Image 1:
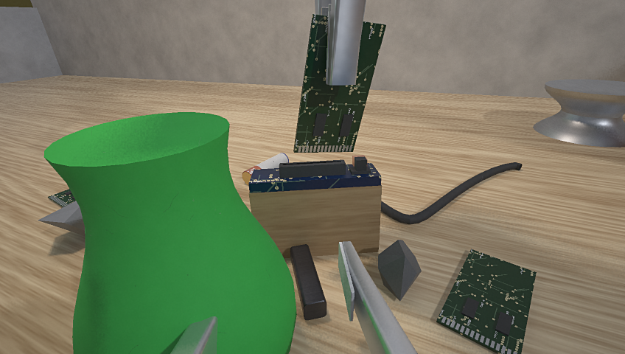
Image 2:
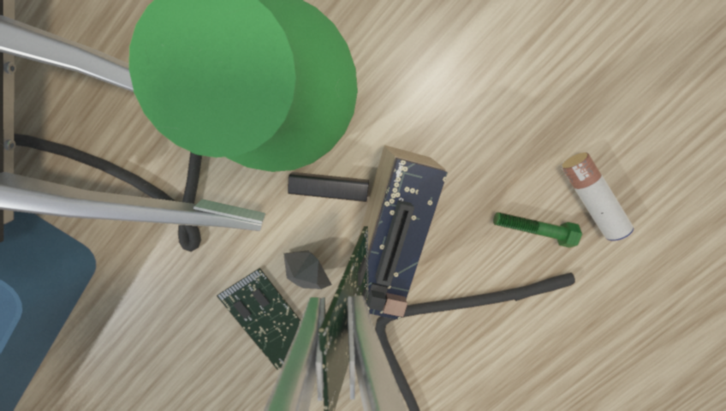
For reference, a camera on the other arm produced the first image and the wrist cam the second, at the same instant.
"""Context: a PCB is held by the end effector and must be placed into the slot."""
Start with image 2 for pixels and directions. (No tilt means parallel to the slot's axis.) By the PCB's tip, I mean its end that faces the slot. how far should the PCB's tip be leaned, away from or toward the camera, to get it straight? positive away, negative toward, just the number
+3°
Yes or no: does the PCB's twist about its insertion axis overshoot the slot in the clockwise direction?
No
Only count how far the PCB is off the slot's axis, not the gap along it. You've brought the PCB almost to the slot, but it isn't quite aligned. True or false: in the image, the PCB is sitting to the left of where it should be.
True
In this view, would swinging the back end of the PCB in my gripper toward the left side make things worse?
Yes
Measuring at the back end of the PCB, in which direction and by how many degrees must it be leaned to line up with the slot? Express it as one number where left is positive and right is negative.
-16°
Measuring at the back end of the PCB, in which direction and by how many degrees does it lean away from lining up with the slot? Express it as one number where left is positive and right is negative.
+16°
